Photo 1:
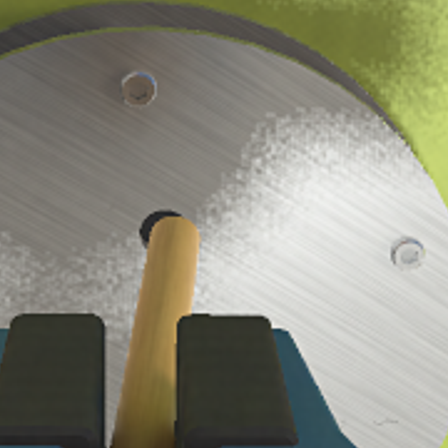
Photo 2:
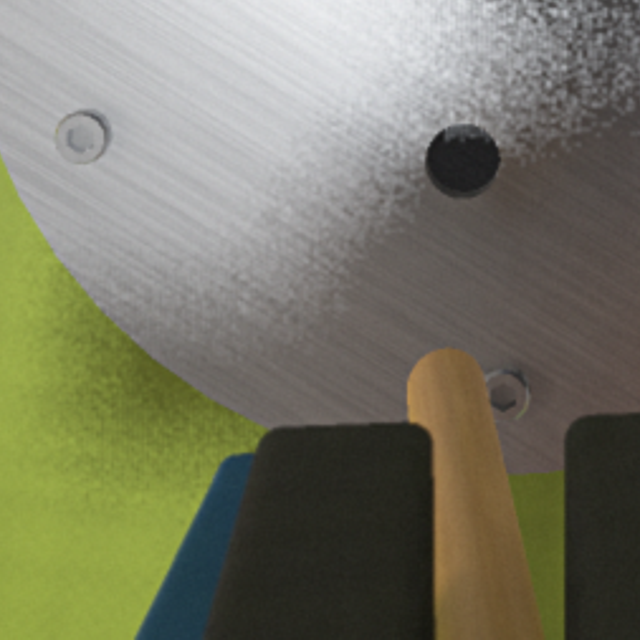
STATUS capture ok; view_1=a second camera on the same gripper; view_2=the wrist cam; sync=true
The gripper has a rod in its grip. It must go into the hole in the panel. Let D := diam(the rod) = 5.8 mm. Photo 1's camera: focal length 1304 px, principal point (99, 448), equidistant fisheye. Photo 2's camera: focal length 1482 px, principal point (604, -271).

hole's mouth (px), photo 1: (164, 233)
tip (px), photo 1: (175, 238)
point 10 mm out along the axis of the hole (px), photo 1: (168, 264)
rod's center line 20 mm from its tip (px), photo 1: (161, 327)
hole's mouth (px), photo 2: (462, 161)
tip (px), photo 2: (446, 388)
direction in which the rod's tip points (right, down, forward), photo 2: [-0.16, 0.07, 0.98]
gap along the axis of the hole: 24.3 mm
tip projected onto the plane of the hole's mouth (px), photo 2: (465, 272)
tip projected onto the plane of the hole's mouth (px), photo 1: (163, 164)

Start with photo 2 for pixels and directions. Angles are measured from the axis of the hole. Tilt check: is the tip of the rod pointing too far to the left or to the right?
left

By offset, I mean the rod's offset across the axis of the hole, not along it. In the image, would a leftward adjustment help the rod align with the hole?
Yes

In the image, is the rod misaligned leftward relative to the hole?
No

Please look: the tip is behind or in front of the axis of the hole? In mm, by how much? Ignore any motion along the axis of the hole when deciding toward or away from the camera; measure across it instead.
behind, 9.7 mm

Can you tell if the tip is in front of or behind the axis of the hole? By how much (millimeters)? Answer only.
behind, 9.7 mm

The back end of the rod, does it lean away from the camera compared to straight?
No

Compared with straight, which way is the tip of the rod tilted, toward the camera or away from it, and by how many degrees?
Away from the camera, 5°
